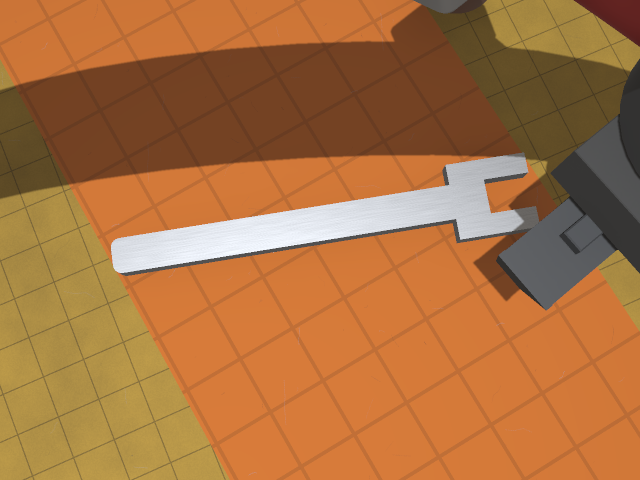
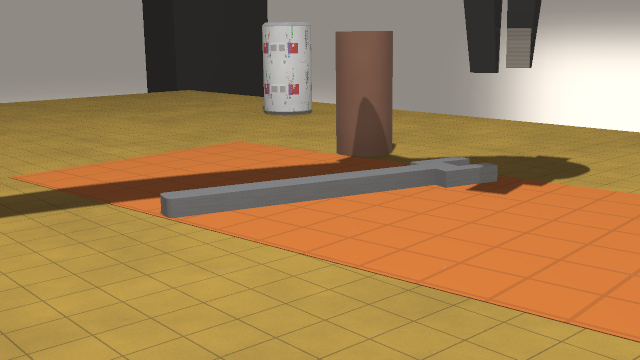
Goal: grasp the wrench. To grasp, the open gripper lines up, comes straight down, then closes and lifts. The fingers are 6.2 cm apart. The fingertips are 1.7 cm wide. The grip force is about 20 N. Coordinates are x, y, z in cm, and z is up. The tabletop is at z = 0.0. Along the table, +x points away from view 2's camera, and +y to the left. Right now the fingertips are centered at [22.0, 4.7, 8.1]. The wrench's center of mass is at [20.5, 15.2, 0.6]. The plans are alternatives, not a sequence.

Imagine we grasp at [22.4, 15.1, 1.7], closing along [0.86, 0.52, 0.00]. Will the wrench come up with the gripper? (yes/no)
no

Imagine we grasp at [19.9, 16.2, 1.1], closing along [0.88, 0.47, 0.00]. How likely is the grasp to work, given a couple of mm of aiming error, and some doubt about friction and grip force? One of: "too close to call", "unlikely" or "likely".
too close to call

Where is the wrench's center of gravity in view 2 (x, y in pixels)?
[351, 183]
